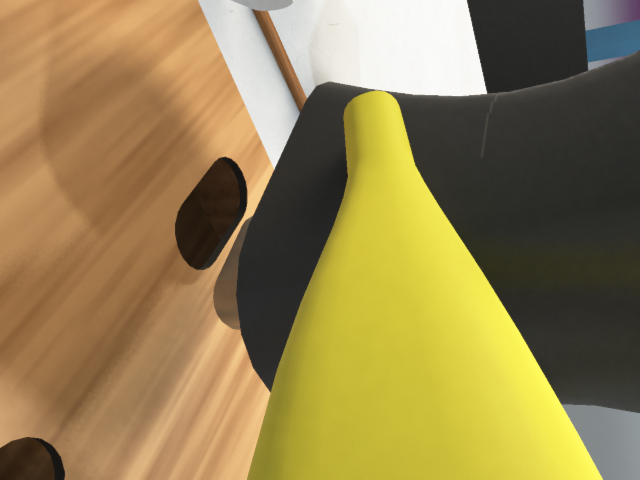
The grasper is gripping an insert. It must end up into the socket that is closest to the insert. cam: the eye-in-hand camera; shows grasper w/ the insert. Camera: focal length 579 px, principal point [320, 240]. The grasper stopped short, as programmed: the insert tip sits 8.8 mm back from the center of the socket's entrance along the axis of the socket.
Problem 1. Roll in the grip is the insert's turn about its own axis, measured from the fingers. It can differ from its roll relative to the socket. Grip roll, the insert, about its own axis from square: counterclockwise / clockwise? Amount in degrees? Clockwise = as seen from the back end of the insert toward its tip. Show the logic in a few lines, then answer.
Across its tip, its midline runs from [222, 321] to [264, 224]
Square in the fingers, that would run from [217, 315] to [268, 230]
So it's rolled about 8° counterclockwise
So: 8 deg counterclockwise
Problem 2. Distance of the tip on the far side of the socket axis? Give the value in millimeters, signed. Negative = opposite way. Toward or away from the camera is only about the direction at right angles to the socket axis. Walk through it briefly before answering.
Tip at [244, 269], socket at [214, 211]
Gap along the axis ≈ 8.8 mm
Pushed straight in, it lands at [206, 271]
Its miss has a component of 12.9 px towards the camera
Scale that way ≈ 3.11 px/mm
Offset = 12.9 / 3.11 = 4.1 mm
So: -4.1
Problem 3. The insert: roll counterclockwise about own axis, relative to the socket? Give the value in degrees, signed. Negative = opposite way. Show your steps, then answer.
Across its tip, its midline runs from [222, 321] to [264, 224]
Matched to the socket, that would run from [217, 315] to [268, 230]
So it's rolled about 8° counterclockwise
So: +8
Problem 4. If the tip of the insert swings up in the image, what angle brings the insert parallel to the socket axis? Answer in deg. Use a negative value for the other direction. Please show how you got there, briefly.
Tip at [244, 269]
50 mm back along its center line: [523, 243]
If it were straight, that would be at [528, 256]
The difference has a component of 15.3 px up in the image
At about 6.89 px/mm, that's 15.3 / 6.89 = 2.2 mm
Its back end leans asin(2.2 / 50) = 3° that way, so its tip points down in the image
So: +3
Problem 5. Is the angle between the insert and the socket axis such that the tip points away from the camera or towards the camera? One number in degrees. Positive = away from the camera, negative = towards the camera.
+4
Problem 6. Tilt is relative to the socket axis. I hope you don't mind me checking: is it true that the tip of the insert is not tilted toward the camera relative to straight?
Yes
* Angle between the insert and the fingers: 70 deg
